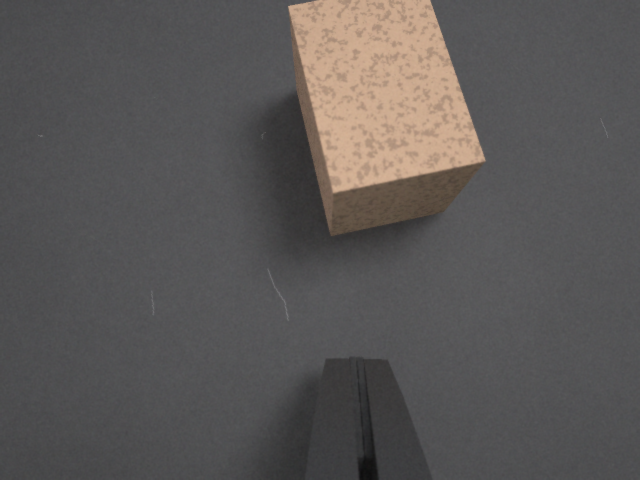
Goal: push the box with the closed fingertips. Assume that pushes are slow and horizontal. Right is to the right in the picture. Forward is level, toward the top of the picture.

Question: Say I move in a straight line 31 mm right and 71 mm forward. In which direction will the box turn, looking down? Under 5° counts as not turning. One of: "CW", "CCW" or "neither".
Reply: CCW

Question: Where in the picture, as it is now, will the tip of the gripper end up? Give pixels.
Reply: (438, 161)

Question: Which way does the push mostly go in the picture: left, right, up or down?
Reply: up

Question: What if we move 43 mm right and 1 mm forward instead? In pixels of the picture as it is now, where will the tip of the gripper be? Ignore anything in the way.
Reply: (492, 369)
